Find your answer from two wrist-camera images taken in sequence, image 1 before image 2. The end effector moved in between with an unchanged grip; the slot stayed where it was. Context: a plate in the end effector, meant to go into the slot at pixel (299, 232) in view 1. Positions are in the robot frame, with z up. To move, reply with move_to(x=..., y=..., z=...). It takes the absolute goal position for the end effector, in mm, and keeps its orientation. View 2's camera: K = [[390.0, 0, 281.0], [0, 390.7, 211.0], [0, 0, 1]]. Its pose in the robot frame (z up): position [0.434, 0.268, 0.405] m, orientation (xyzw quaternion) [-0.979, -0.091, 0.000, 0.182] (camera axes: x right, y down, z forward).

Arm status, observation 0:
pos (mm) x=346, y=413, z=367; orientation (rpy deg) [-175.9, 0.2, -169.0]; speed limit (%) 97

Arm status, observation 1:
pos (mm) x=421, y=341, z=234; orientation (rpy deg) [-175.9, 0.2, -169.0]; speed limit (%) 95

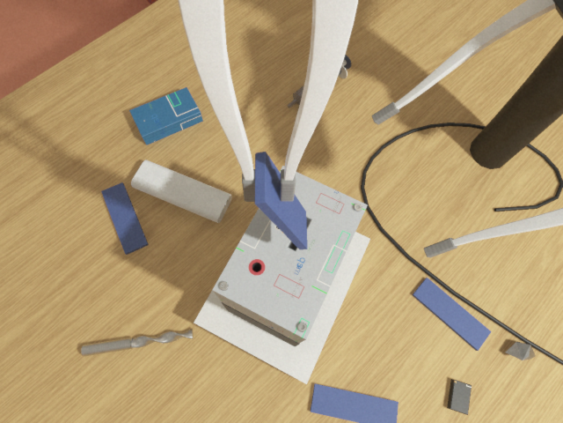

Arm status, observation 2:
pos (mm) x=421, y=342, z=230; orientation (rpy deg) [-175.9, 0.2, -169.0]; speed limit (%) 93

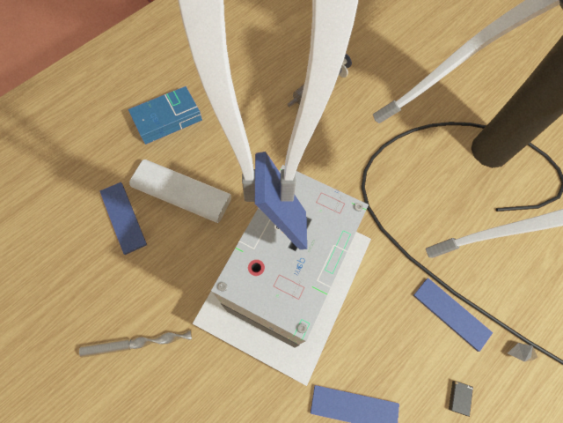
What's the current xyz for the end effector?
x=421, y=342, z=230
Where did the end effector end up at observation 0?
x=346, y=413, z=367
